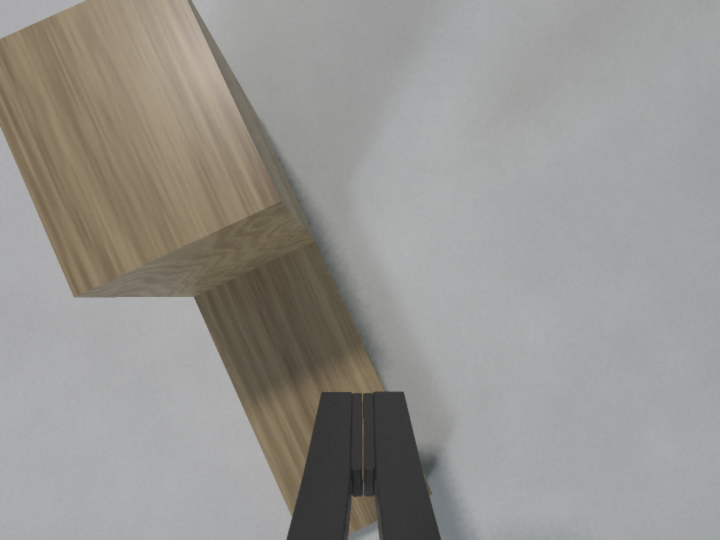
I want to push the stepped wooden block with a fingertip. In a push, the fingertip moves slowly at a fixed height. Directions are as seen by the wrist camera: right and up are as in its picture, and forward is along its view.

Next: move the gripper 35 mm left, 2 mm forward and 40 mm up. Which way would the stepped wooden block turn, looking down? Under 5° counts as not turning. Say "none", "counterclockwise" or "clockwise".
none

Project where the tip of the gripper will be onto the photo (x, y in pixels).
(212, 231)
